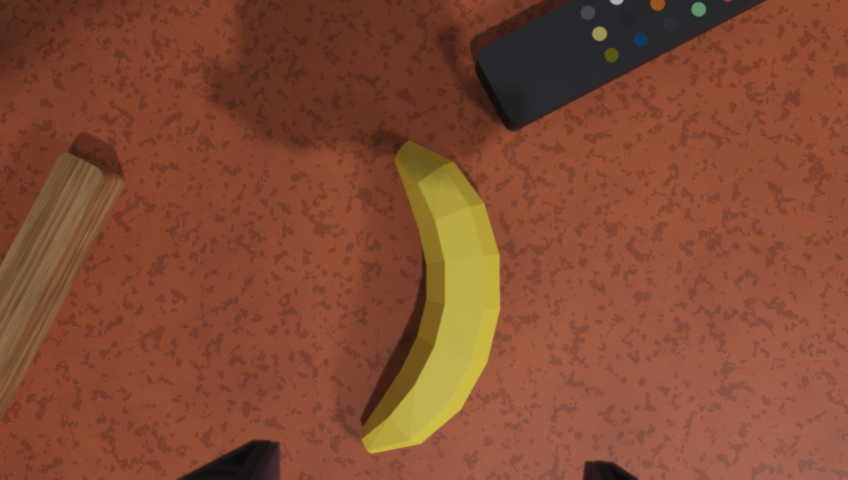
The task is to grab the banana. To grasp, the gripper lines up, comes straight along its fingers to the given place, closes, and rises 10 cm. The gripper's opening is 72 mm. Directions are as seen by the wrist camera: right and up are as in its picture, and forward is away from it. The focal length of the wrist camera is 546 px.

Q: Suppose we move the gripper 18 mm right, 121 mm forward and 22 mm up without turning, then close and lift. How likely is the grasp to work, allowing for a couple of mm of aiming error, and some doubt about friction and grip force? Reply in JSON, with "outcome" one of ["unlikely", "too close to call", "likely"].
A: {"outcome": "too close to call"}

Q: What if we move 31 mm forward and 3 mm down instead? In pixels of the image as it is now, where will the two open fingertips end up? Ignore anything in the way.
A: (308, 426) and (551, 440)

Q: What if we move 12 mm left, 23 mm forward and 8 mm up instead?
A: (259, 399) and (514, 414)

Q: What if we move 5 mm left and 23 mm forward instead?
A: (282, 427) and (539, 443)
